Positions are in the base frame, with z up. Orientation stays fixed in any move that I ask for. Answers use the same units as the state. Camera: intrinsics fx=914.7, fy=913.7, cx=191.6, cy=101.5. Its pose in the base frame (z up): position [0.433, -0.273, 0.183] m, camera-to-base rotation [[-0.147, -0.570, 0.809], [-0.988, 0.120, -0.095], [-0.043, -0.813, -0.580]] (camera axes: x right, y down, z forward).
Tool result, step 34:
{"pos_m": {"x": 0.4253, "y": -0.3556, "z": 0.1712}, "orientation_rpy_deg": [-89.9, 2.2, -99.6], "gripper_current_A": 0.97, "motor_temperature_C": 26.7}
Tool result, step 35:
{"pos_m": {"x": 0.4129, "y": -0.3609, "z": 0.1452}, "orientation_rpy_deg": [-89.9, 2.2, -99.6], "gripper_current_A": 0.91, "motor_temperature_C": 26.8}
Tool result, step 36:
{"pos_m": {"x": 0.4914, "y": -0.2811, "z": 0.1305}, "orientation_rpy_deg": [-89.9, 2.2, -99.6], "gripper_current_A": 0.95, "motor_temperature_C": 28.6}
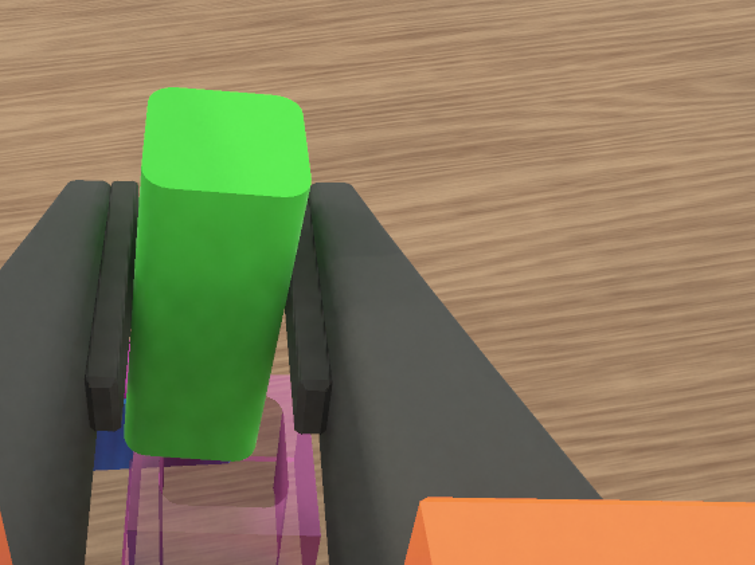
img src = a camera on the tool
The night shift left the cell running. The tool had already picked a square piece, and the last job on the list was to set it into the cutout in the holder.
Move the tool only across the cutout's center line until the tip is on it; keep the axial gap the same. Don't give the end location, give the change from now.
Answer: {"x": 0.0002, "y": -0.0033, "z": -0.0002}
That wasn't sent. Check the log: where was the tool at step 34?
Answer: {"x": 0.4253, "y": -0.3556, "z": 0.1712}
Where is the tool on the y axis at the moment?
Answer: -0.2811
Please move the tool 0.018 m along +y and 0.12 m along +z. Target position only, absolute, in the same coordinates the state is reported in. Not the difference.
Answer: {"x": 0.4914, "y": -0.2631, "z": 0.2505}
